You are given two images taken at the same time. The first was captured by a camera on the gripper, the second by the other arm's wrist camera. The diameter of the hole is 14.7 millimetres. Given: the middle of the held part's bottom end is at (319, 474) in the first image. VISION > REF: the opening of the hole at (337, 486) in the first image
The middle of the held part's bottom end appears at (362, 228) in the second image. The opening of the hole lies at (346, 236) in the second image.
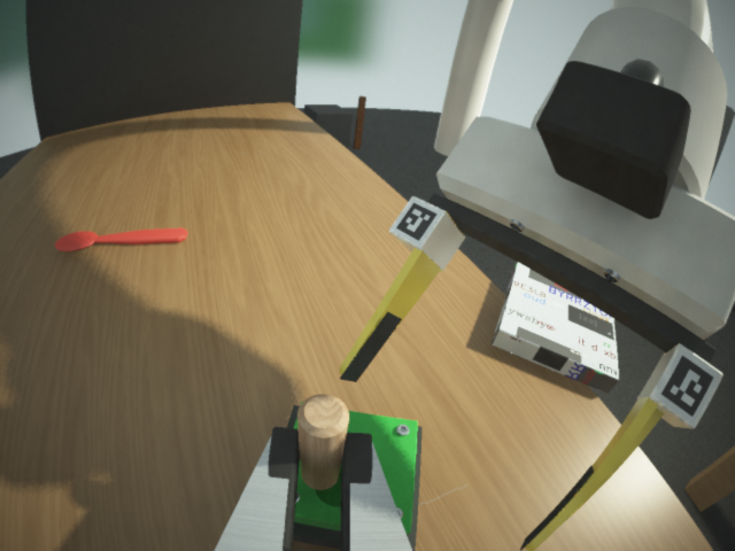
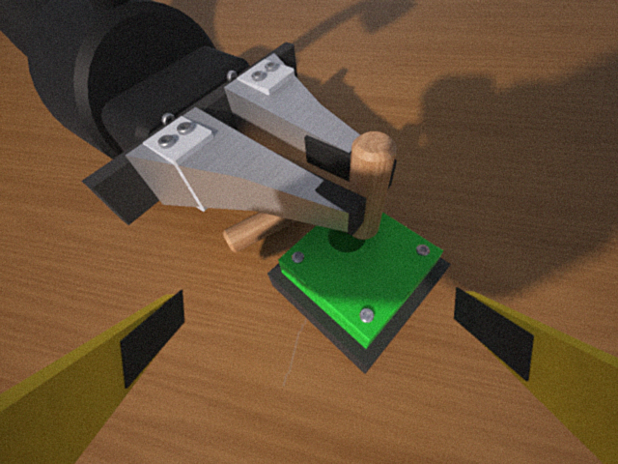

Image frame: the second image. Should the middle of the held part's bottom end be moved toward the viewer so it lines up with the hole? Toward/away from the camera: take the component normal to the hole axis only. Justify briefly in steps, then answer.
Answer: The second image: tip at (362, 228), hole at (346, 236)
The first image: tip at (319, 474), hole at (337, 486)
Let g be the gap along the axis, d the offset away from the second image's camera, and s the offset to the right in the second image
s ≈ 5.7 mm
In the second image it looks 3.5 mm out along the axis: 0.54 g + 0.84 d - 0.04 s = 3.5
In the first image it looks 2.8 mm out along the axis: 0.33 g - 0.54 d + 0.77 s = 2.8
Solving: g = 1.2 mm, d = 3.7 mm
Answer: Yes

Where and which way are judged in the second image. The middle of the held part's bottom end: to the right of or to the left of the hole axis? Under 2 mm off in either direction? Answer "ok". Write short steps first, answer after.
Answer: Tip at (362, 228), hole at (346, 236)
Gap along the axis ≈ 1.0 mm
Pushed straight in, it lands at (362, 229)
Its miss has a component of 14.9 px to the right
Scale that way ≈ 2.6 px/mm
Offset = 14.9 / 2.6 = 5.7 mm
Answer: Right

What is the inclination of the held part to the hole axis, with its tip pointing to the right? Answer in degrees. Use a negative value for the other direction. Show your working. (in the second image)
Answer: Tip at (362, 228)
30 mm back along its center line: (370, 172)
If it were straight, that would be at (370, 172)
The difference has a component of 0.0 px to the right
At about 3.36 px/mm, that's 0.0 / 3.36 = 0.0 mm
Its tail end leans asin(0.0 / 30) = 0° that way
Answer: 0
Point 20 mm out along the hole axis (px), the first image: (342, 463)
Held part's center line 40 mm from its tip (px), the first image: (323, 414)
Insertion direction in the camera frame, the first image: [-0.11, 0.78, 0.62]
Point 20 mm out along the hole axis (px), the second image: (348, 203)
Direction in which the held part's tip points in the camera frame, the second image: [0.07, 0.55, 0.83]
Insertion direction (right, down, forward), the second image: [0.07, 0.55, 0.83]
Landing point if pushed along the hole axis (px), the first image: (319, 475)

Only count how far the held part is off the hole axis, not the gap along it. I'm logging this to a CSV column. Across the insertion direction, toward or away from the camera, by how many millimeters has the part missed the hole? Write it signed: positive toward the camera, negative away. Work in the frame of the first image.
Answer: -3.1

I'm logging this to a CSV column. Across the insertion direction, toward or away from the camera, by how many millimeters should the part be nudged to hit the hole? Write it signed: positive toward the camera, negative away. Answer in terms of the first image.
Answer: 3.1
